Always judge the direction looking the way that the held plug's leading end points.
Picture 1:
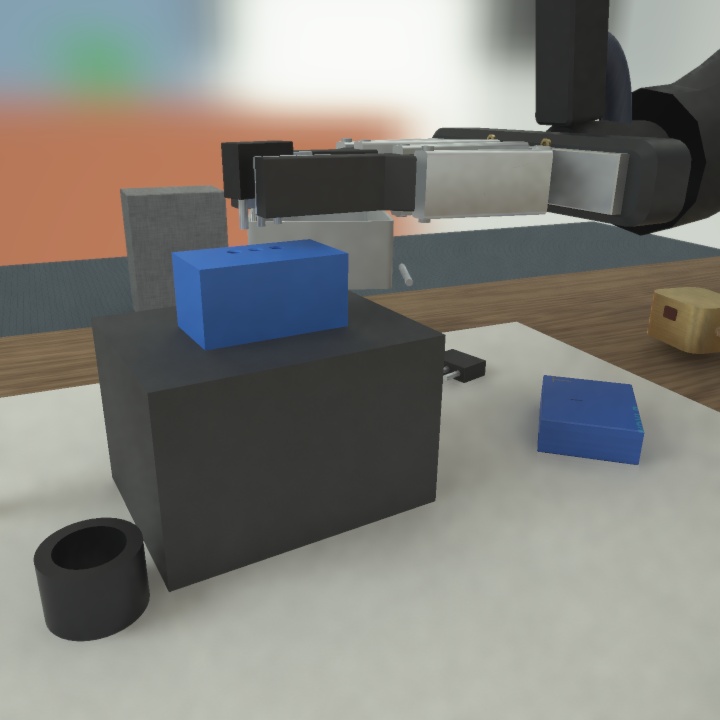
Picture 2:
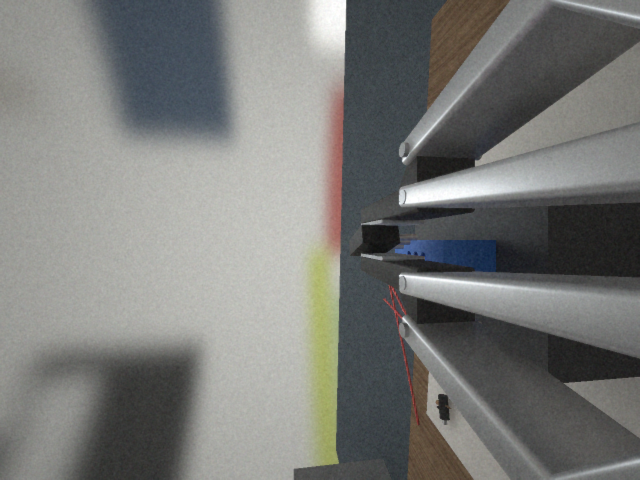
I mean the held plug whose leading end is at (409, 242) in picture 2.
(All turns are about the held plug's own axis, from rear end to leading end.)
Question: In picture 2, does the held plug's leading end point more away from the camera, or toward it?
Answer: Away
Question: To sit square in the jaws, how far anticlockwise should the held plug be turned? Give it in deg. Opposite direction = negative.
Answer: -18
